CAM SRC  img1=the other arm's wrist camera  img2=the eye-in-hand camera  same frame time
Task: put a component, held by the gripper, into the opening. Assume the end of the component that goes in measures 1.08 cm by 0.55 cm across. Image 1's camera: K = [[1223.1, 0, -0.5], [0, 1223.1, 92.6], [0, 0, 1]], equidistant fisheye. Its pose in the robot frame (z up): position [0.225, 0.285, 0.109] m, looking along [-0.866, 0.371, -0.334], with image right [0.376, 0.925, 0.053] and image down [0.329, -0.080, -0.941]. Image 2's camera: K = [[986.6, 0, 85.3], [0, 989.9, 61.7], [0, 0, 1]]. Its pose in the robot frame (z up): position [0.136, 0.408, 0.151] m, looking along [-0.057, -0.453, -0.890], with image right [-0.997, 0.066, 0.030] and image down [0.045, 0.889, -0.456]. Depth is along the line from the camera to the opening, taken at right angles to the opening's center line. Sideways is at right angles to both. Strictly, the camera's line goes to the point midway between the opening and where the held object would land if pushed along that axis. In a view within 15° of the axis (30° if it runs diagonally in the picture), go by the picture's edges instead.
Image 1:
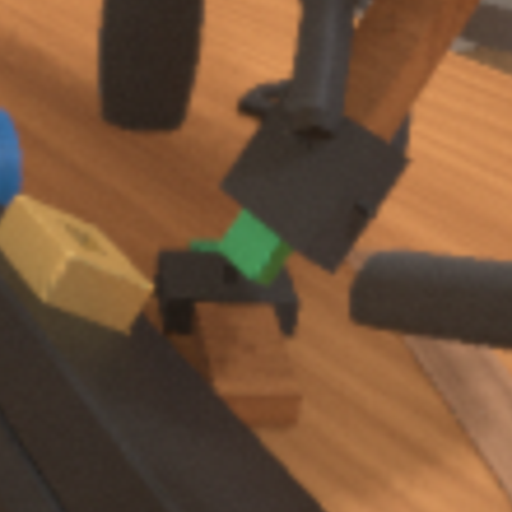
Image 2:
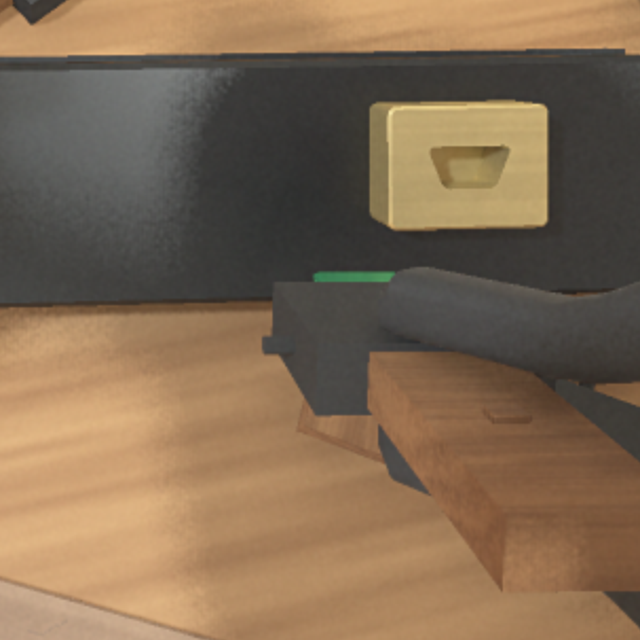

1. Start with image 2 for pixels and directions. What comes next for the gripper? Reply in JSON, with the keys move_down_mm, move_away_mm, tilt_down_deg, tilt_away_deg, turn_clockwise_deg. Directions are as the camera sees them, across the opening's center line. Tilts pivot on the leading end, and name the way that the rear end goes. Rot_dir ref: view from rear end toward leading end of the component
{"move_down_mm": -21.2, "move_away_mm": 10.3, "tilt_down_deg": -4, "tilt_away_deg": -2, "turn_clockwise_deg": -1}
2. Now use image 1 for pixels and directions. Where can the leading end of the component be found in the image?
(245, 269)
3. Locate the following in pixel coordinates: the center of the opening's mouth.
(84, 239)
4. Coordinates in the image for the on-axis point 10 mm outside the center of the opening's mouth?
(117, 182)
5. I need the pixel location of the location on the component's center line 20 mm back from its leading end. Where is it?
(324, 154)
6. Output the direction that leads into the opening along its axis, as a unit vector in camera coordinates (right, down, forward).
[-0.49, 0.86, 0.13]
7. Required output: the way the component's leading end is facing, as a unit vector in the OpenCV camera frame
[-0.55, 0.83, 0.10]
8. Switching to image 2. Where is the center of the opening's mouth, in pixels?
(469, 167)
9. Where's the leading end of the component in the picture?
(354, 293)
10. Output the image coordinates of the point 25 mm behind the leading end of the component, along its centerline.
(432, 374)
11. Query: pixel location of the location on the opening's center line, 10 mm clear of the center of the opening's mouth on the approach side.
(504, 177)
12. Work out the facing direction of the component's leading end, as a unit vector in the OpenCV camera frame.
[-0.04, -0.09, 1.00]
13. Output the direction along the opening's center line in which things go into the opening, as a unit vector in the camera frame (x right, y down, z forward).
[-0.04, -0.02, 1.00]
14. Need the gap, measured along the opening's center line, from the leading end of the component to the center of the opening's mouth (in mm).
9.8
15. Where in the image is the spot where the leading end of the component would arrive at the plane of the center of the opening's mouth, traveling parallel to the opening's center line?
(331, 274)
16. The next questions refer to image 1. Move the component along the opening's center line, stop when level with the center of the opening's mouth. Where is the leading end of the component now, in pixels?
(210, 326)
